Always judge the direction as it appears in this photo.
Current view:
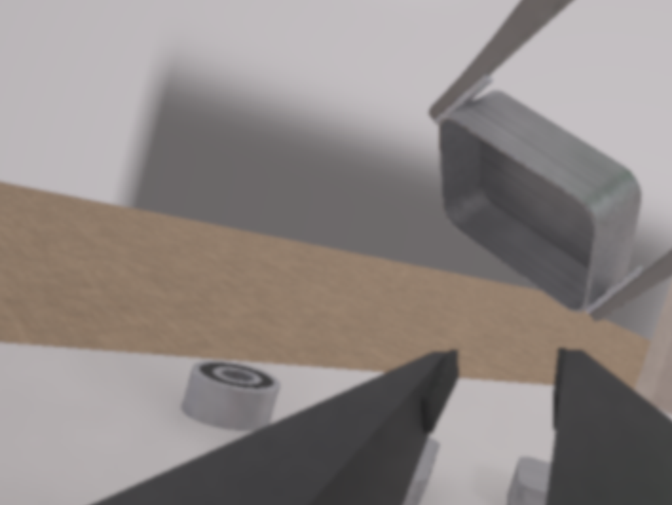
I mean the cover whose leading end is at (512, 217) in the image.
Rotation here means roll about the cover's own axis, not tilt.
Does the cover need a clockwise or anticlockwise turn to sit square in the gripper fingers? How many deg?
clockwise, 28 deg
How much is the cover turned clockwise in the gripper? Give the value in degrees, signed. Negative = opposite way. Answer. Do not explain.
-28
